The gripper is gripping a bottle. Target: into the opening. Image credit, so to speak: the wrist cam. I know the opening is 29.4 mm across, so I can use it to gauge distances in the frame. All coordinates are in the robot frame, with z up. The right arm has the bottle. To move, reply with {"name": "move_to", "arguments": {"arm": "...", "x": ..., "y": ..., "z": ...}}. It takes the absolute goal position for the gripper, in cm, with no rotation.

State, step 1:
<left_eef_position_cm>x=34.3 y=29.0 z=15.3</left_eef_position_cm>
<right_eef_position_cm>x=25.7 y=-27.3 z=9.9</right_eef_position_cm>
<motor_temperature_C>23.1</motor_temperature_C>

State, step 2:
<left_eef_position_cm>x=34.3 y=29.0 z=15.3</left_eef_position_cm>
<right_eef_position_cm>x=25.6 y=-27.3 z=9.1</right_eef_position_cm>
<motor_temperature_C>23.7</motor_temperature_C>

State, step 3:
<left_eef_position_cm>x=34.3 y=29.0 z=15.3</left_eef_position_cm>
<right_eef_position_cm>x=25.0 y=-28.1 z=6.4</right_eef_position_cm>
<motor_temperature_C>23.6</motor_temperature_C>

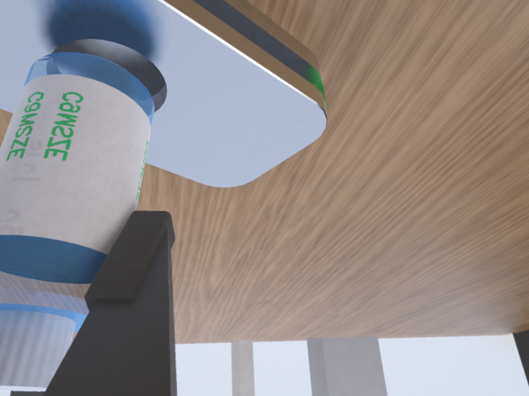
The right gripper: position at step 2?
x=25.6 y=-27.3 z=9.1

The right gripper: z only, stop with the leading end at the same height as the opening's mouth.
{"name": "move_to", "arguments": {"arm": "right", "x": 25.0, "y": -28.1, "z": 5.6}}

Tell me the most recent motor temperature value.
23.6 C

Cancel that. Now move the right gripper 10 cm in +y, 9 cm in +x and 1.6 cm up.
{"name": "move_to", "arguments": {"arm": "right", "x": 34.0, "y": -18.1, "z": 8.0}}
